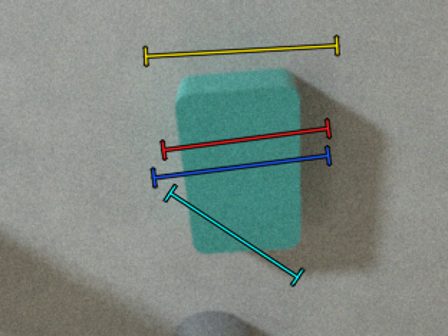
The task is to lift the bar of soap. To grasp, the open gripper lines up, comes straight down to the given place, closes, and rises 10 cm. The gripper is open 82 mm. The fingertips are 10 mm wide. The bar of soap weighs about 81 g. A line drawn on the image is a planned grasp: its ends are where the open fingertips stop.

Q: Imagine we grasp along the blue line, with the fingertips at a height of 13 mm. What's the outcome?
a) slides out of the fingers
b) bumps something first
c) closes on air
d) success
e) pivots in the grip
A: d
